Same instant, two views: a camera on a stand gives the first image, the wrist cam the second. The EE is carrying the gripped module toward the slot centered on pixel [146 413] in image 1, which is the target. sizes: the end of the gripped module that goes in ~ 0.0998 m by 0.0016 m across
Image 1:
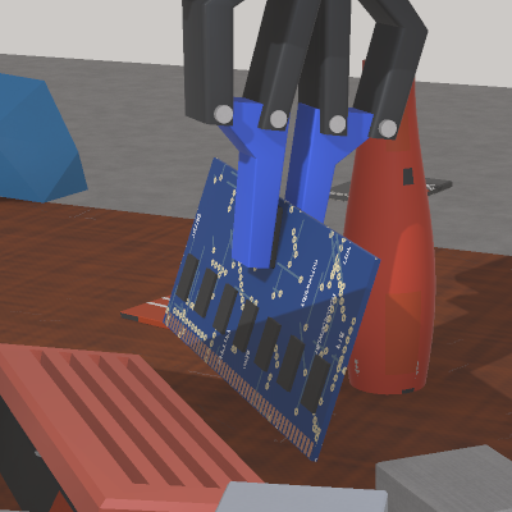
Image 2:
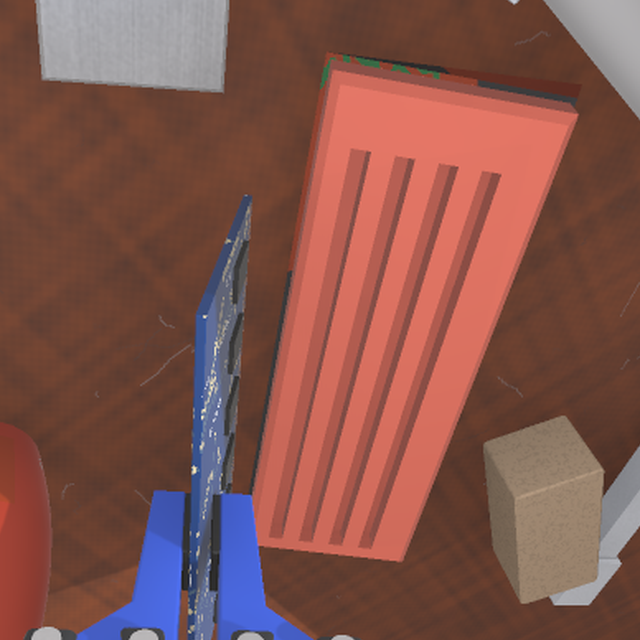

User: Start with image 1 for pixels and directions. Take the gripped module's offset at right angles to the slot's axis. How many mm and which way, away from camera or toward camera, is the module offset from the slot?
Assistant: 16.9 mm away from the camera.
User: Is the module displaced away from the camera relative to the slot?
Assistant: Yes
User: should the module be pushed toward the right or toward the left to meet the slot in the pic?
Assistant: toward the left
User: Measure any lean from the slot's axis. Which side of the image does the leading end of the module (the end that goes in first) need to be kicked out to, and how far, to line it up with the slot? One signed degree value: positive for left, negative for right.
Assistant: -7°
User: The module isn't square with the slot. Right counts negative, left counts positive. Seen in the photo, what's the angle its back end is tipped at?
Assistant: -7°
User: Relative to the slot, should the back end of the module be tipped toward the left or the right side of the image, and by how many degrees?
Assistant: Toward the left side, 7 degrees
